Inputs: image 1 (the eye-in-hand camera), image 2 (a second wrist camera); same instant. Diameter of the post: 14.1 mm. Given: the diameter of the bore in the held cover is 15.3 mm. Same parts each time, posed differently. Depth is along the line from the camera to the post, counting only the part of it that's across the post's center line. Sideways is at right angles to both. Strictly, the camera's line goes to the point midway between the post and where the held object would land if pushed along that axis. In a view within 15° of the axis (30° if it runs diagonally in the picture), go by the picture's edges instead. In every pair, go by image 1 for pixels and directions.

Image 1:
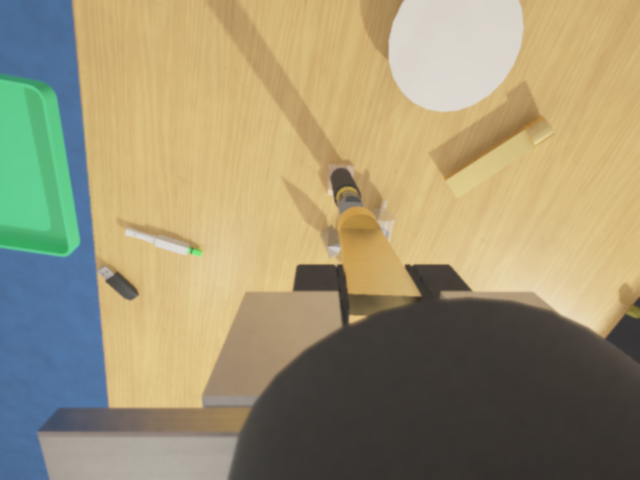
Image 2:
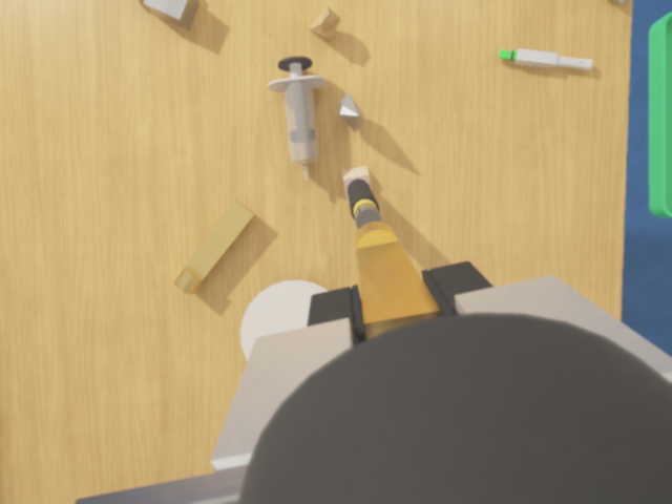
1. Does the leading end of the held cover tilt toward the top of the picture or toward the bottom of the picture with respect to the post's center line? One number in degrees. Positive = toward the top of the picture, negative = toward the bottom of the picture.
0
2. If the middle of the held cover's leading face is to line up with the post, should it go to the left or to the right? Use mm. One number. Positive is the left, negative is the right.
0.0
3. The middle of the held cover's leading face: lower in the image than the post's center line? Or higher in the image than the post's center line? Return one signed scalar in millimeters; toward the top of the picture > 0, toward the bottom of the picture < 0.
0.0

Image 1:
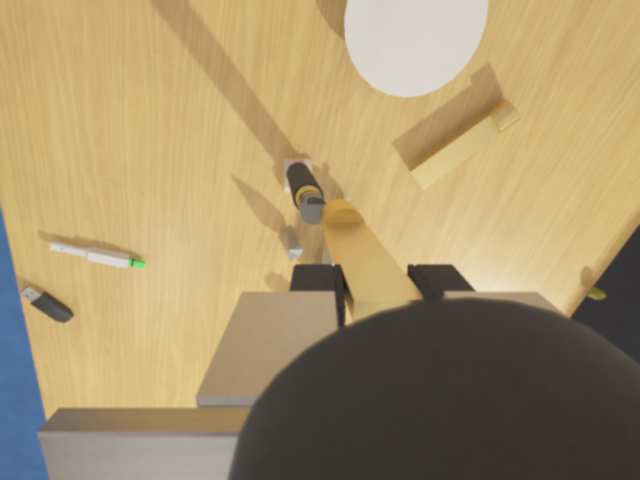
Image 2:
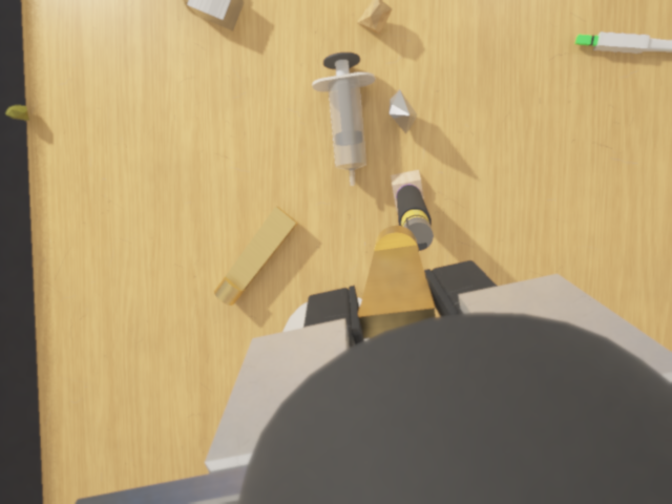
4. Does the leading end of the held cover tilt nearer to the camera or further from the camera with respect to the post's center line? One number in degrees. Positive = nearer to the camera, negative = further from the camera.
2
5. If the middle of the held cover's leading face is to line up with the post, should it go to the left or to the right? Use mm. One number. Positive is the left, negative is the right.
9.0
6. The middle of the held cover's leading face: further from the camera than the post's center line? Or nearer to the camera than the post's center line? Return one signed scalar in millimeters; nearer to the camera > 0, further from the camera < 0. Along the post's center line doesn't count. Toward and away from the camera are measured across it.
-5.6

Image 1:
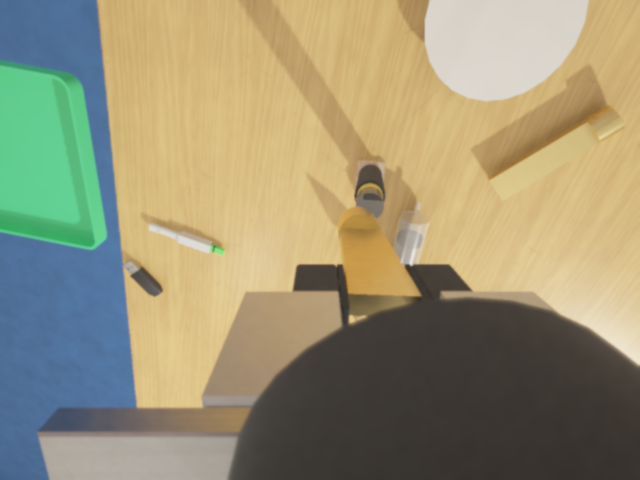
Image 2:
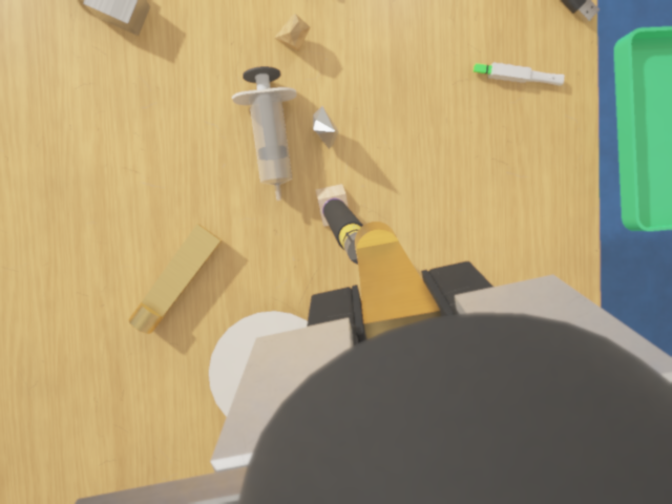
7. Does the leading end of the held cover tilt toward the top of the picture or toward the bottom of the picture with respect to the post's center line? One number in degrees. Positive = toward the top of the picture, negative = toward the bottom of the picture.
0
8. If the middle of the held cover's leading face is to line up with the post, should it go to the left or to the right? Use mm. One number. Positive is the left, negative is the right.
-5.6
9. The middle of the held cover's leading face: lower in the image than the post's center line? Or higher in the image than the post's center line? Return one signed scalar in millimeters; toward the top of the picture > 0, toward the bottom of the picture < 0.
-6.8
